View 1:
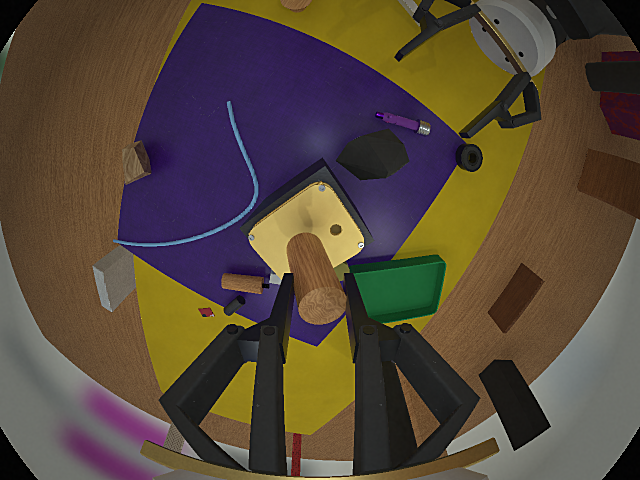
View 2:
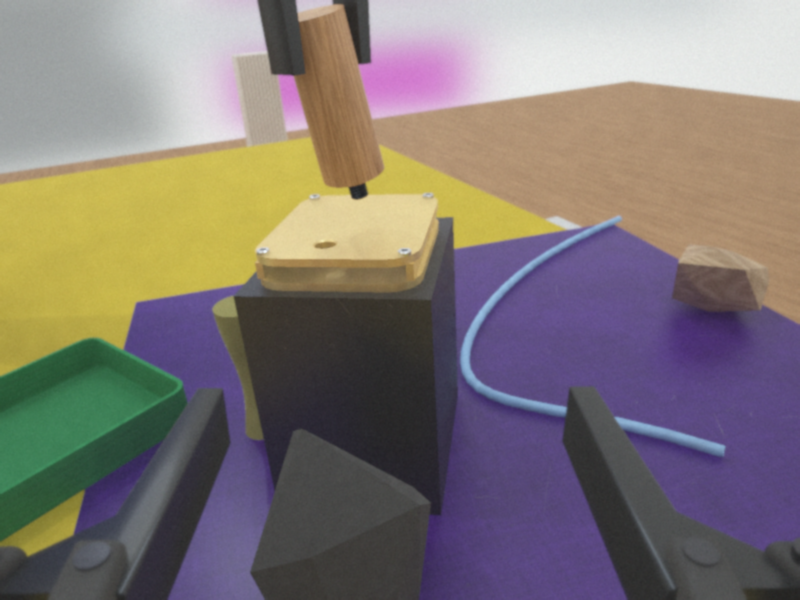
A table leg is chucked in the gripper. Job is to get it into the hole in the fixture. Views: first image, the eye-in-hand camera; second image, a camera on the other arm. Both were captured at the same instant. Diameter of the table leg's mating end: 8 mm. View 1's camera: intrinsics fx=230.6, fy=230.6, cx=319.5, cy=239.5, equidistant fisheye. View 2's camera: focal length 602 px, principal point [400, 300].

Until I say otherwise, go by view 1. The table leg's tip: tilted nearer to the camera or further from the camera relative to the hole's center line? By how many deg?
nearer, 1°
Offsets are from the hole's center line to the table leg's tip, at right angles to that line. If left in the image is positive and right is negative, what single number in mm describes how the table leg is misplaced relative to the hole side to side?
+26.2 mm
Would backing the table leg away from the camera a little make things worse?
Yes
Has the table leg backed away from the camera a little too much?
Yes
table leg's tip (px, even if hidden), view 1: [302, 243]
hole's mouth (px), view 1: [336, 230]
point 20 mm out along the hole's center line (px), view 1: [338, 240]
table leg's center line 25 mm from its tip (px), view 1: [307, 259]
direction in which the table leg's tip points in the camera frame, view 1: [-0.20, -0.41, 0.89]
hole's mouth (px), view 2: [325, 244]
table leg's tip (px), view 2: [359, 195]
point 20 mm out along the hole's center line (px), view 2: [319, 196]
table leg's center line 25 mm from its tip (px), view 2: [345, 140]
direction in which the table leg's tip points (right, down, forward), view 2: [0.21, 0.81, 0.55]
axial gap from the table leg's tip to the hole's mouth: 12.4 mm
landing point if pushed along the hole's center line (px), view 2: [362, 223]
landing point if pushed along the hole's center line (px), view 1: [303, 236]
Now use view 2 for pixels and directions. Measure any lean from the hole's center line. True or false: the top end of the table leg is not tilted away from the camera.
True
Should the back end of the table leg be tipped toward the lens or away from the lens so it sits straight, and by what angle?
Away from the lens, 7°
